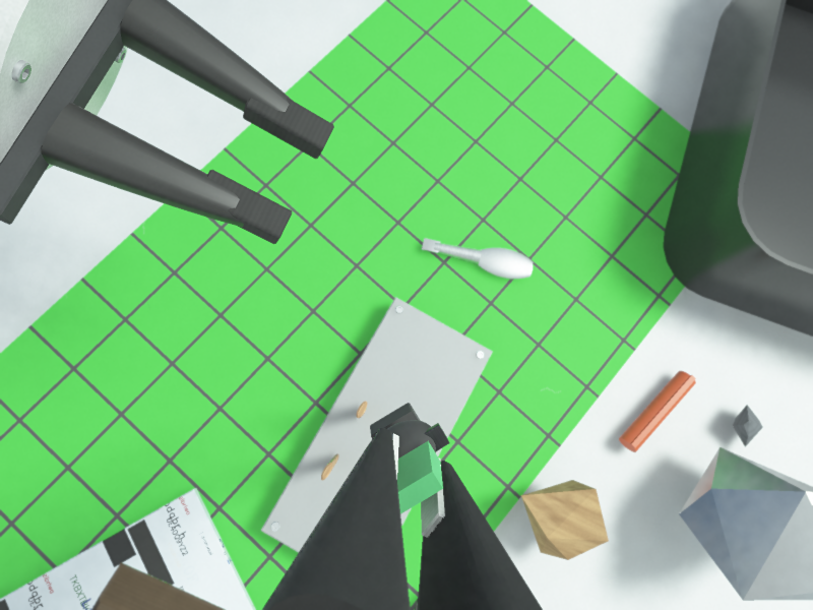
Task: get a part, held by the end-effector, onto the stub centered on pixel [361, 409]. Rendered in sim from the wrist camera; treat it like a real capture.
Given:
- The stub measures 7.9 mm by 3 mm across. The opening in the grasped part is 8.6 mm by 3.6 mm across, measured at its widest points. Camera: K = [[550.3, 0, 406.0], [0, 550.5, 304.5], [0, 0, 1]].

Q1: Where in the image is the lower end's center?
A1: (396, 426)
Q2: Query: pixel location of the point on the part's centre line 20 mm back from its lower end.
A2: (403, 450)
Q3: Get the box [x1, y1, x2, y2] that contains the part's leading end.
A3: [368, 401, 424, 450]
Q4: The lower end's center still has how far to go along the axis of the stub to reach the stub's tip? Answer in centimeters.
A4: Unclear from nearly end-on: about 4.80 to 7.30 cm. A look from the side would settle it.
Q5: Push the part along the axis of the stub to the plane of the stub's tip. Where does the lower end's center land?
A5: (388, 424)
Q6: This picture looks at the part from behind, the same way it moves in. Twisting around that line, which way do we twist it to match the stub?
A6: Counterclockwise.
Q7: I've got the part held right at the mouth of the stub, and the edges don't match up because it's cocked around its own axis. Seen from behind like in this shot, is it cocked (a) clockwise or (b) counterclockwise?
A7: a
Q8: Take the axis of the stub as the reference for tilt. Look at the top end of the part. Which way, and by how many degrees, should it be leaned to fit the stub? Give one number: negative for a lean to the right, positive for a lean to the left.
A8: +2.3°
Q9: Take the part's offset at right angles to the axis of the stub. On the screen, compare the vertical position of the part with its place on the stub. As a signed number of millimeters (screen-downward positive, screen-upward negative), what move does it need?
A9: -6.3 mm
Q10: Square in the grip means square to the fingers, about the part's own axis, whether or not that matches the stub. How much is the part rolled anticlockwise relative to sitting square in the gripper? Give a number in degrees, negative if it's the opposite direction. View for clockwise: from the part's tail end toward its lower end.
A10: -28.7
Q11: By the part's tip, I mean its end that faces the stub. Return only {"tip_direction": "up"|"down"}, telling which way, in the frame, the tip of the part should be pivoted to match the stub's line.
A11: {"tip_direction": "down"}
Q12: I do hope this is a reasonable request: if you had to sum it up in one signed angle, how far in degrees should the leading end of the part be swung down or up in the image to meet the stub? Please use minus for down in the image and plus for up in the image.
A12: -19.6°
